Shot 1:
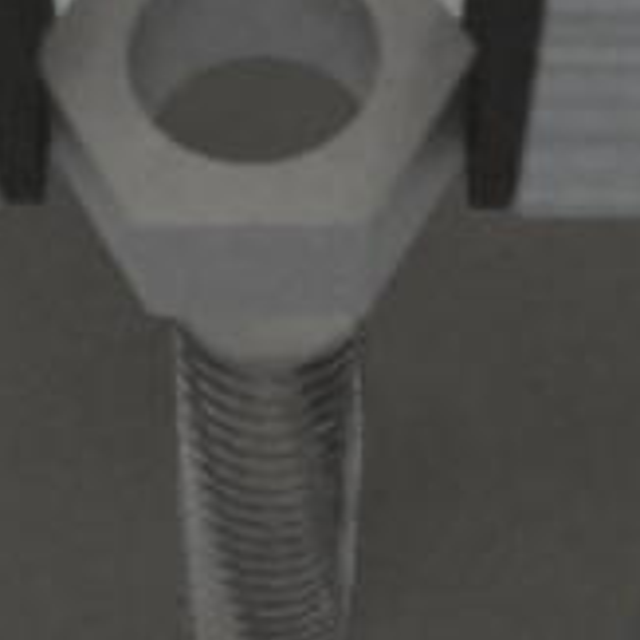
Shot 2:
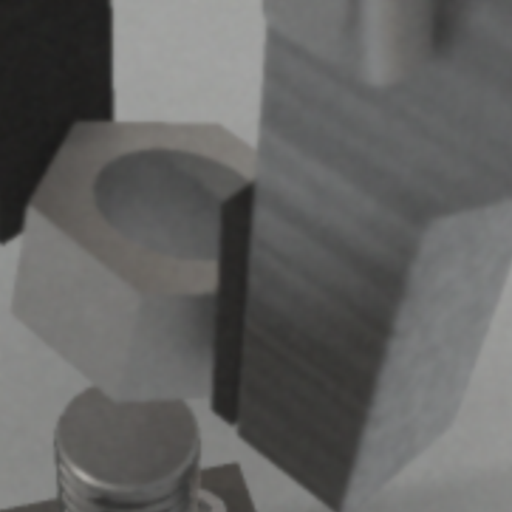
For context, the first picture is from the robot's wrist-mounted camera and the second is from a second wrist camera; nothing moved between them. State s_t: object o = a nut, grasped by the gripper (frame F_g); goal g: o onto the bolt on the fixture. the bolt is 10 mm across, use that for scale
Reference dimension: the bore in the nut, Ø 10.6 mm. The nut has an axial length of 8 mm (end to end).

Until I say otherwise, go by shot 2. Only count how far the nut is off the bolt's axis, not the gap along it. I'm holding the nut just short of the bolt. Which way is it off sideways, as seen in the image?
Right.
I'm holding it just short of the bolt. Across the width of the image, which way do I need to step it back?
To the left.
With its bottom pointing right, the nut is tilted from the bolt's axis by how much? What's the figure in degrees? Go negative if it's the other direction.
-11
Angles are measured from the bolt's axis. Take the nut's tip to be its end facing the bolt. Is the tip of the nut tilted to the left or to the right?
The tip is tilted to the left.
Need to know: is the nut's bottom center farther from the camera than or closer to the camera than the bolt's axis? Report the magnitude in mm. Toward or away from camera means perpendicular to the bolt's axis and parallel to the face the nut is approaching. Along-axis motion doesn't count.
farther, 0.7 mm
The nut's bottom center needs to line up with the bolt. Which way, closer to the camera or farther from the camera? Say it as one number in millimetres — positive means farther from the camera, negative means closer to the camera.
-0.7
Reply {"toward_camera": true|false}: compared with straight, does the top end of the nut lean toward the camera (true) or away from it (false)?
{"toward_camera": false}
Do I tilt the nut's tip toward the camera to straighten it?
No.
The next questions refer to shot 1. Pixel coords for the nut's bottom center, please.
(259, 156)
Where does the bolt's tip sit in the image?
(272, 282)
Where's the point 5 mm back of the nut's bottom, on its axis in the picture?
(256, 97)
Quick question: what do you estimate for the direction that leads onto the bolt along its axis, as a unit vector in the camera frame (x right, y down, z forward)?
[-0.01, 0.65, 0.76]
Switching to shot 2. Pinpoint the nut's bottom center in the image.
(155, 311)
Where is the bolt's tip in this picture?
(127, 430)
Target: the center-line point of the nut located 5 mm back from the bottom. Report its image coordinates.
(170, 248)
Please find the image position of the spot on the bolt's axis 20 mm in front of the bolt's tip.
(125, 216)
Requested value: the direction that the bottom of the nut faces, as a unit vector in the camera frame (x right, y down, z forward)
[-0.19, 0.72, 0.66]
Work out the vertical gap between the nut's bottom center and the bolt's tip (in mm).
11.0 mm
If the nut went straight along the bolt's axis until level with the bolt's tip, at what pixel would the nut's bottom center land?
(154, 422)
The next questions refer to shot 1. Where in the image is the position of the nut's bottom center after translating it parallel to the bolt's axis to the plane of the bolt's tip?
(257, 311)
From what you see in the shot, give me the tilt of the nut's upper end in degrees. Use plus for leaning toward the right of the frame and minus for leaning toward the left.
-2°
